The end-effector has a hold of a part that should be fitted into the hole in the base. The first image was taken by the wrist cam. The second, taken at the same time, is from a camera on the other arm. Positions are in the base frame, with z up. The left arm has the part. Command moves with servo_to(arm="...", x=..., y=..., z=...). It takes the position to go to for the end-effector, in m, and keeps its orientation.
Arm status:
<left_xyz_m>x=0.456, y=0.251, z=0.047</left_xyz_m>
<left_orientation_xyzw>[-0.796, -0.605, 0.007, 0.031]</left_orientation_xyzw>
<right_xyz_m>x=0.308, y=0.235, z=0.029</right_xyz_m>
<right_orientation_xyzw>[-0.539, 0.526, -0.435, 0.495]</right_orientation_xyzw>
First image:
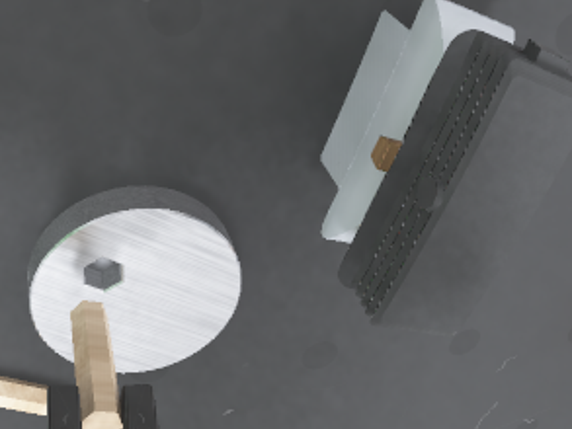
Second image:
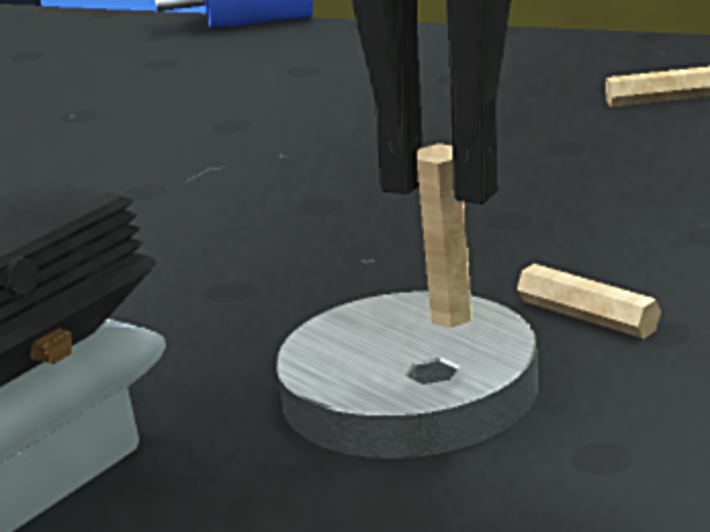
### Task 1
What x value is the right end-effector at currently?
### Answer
0.308
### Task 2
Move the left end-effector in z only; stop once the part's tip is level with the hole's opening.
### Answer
servo_to(arm="left", x=0.456, y=0.251, z=0.036)
